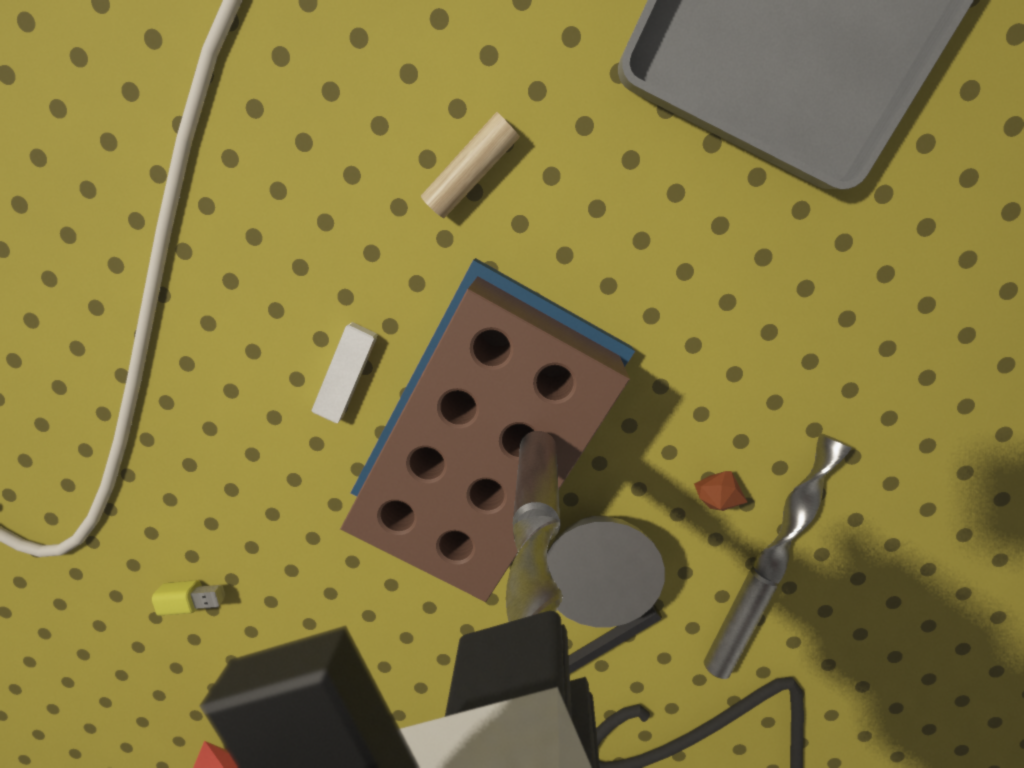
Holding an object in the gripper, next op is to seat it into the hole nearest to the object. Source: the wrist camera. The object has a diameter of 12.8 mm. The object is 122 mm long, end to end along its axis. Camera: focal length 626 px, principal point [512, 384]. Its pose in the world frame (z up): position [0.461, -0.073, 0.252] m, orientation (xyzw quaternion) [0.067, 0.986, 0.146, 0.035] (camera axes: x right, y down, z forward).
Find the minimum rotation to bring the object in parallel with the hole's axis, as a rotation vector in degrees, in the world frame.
[0, 0, 0]
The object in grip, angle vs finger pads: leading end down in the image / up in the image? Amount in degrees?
0 degrees
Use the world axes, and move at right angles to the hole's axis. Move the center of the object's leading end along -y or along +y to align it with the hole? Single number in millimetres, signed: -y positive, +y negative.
1.1
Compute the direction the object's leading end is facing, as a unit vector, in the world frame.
[0.00, 0.00, -1.00]
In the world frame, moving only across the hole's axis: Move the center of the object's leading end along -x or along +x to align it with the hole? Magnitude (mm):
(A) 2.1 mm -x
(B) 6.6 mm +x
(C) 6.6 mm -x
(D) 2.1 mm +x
B
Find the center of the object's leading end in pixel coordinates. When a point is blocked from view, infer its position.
[538, 446]
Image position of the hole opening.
[519, 441]
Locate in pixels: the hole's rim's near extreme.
[520, 424]
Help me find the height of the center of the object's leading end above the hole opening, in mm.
3.8
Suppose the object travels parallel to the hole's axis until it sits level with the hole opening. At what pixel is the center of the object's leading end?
[538, 442]
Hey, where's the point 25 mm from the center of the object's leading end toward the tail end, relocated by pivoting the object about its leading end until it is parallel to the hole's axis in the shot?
[537, 477]
